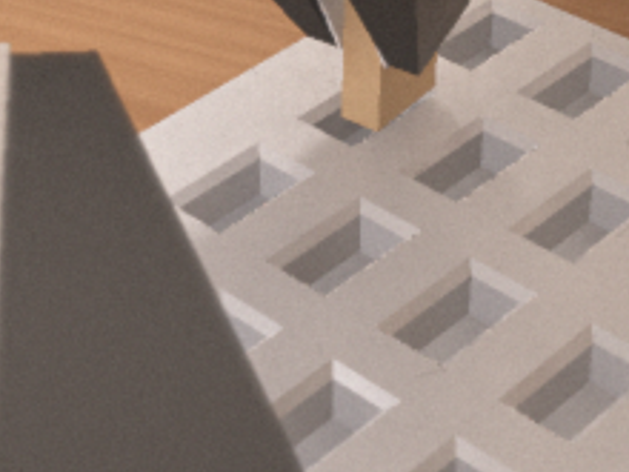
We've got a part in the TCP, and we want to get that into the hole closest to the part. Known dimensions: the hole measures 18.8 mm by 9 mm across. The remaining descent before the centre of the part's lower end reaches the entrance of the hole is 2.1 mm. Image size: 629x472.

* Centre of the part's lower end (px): (388,102)
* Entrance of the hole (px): (367,105)
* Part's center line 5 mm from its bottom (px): (389,77)
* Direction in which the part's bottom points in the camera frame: [0.03, 0.87, 0.49]
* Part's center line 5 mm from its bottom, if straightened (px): (389,77)
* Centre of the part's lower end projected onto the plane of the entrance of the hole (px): (388,112)

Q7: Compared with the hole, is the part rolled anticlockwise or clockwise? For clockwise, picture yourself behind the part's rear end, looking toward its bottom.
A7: Anticlockwise

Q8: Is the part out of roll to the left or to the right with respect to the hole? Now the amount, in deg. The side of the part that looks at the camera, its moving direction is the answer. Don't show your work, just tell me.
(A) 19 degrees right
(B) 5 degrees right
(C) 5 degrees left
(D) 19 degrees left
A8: B

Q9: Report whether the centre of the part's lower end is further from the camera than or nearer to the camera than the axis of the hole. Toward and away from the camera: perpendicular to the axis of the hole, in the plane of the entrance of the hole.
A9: Nearer

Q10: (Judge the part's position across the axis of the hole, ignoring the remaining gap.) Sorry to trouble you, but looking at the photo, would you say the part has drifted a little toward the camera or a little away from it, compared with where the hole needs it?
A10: toward
